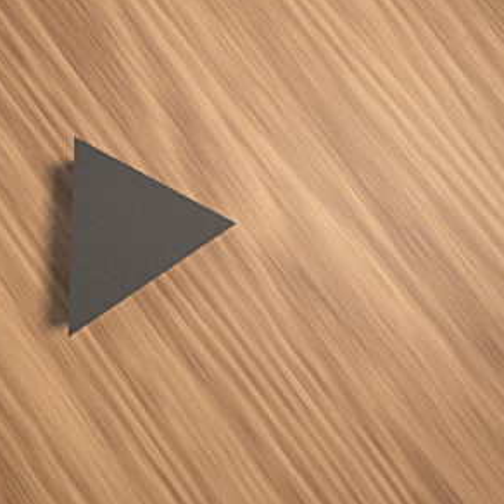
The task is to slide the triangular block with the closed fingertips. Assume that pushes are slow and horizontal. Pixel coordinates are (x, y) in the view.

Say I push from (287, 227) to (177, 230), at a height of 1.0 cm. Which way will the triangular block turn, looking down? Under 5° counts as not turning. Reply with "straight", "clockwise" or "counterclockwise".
straight
